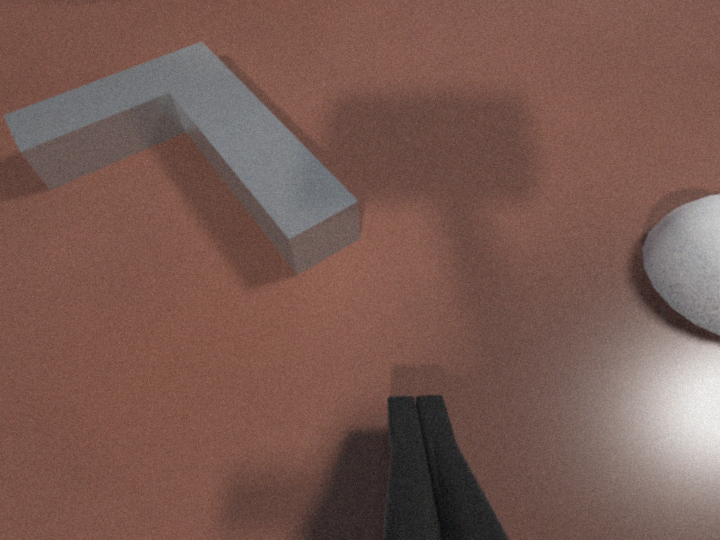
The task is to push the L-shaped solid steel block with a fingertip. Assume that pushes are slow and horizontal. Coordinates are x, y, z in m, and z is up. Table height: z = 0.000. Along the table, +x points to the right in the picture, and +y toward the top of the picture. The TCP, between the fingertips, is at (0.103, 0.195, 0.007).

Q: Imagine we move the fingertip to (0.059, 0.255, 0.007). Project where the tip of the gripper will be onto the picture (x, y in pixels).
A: (250, 205)

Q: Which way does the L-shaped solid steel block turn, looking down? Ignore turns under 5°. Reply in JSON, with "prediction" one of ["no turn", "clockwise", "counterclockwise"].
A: {"prediction": "no turn"}

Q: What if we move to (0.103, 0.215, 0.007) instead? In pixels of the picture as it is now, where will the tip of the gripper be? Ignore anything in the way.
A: (409, 329)

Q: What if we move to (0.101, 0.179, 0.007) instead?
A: (408, 492)

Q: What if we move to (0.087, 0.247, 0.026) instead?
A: (341, 176)
